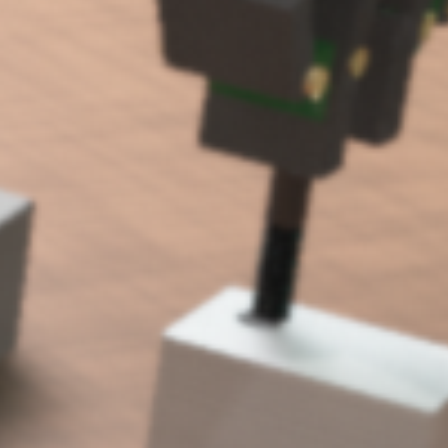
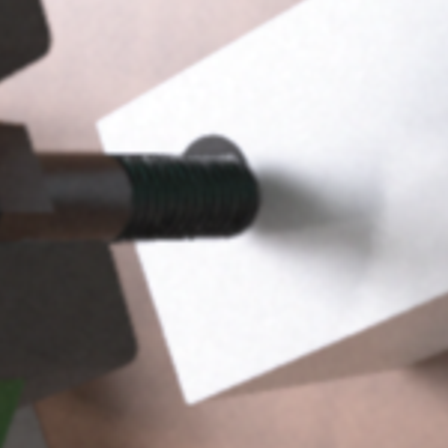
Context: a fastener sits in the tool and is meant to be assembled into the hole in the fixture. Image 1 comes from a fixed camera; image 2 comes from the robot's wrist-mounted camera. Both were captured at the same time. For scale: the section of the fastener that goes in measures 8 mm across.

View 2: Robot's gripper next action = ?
Move the fastener 1.3 mm up in the image and 3.6 mm away from the camera. Then slide it straight in.
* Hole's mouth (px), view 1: (259, 319)
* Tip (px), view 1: (270, 316)
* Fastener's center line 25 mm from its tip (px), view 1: (291, 184)
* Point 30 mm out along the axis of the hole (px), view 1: (285, 162)
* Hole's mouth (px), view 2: (212, 182)
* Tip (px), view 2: (228, 197)
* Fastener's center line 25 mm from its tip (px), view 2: (40, 198)
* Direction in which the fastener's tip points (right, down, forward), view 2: [0.62, -0.01, 0.78]
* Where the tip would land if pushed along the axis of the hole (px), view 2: (243, 196)
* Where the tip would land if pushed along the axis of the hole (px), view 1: (268, 328)
